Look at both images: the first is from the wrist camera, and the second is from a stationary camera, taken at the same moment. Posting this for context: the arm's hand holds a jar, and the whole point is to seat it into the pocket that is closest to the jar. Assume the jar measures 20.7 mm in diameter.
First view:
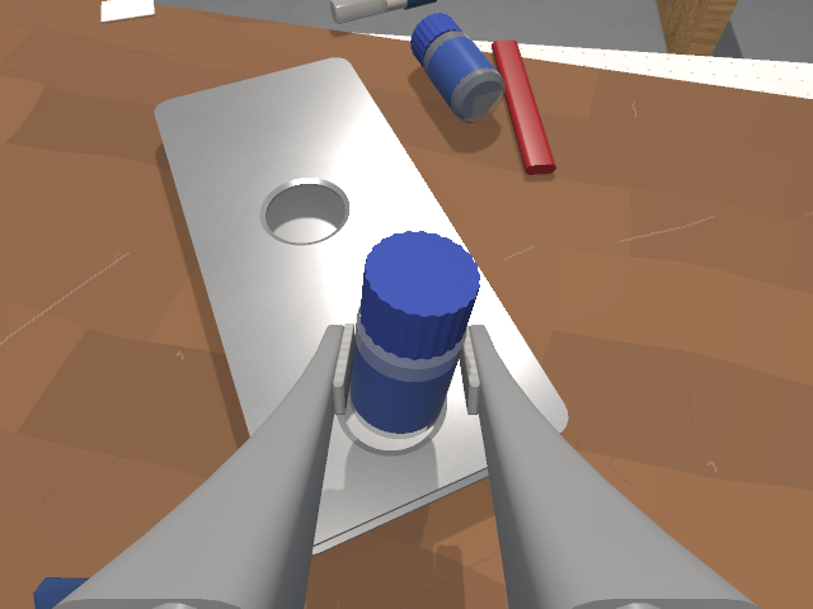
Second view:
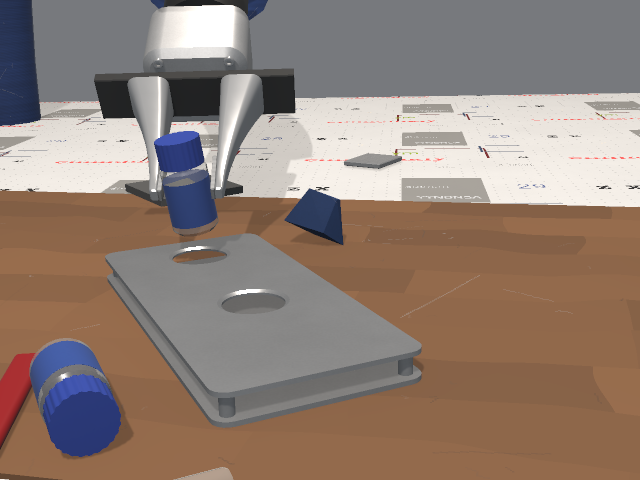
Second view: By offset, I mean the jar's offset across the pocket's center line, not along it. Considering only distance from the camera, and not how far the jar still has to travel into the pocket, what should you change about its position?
Move it closer to the camera
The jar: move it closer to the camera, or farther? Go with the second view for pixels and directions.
Closer
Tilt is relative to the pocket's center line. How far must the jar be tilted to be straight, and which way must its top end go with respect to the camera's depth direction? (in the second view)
6.6 degrees, top end away from the camera
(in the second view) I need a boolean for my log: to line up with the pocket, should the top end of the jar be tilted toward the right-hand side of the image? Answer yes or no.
yes
